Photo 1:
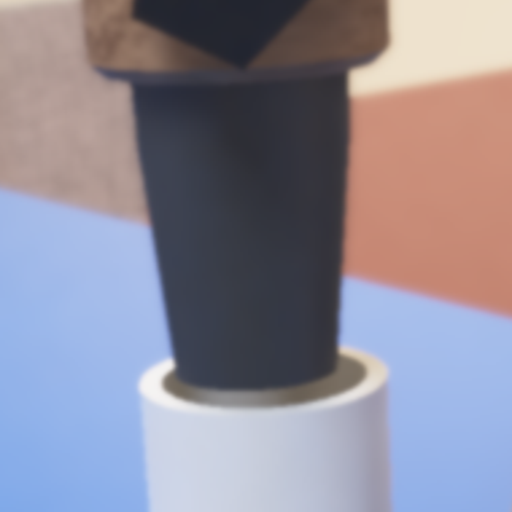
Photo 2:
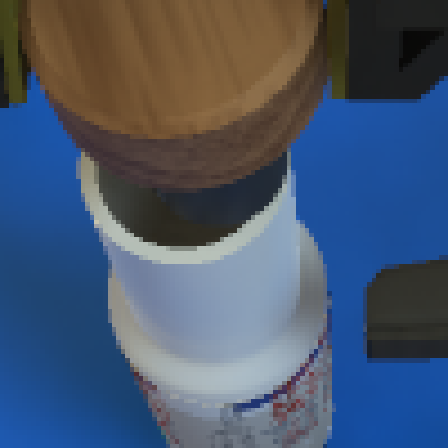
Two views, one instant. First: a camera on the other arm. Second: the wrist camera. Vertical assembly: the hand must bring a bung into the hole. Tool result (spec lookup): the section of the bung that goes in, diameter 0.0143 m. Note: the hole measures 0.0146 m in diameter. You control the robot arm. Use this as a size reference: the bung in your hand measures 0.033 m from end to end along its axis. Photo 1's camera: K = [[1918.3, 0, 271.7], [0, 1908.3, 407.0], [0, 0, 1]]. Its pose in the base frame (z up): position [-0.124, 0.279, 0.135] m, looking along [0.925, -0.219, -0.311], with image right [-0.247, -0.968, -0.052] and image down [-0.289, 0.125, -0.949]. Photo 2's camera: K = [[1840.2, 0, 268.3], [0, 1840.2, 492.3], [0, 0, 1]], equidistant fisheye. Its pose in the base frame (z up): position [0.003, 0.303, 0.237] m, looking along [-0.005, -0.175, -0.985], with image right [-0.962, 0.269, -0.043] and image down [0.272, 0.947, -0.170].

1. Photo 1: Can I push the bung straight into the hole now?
Not yet. Tilt the bung's upper end 2° toward the viewer, pivoting on its tip. Move the bung 2.9 mm away from the viewer. Then guide it straight in.
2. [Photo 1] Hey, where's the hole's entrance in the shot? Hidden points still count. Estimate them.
(264, 376)
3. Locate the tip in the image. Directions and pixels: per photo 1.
(256, 369)
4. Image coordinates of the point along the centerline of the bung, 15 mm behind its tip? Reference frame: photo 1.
(244, 151)
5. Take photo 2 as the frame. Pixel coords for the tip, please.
(219, 161)
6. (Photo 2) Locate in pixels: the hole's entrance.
(184, 163)
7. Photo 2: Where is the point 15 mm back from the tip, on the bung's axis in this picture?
(197, 91)
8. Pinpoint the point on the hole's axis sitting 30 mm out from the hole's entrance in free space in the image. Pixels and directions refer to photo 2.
(145, 10)
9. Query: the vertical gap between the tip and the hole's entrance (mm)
1.4
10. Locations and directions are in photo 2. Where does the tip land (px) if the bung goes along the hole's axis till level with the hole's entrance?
(220, 167)
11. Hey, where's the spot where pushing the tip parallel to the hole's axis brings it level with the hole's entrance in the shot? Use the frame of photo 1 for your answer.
(257, 389)
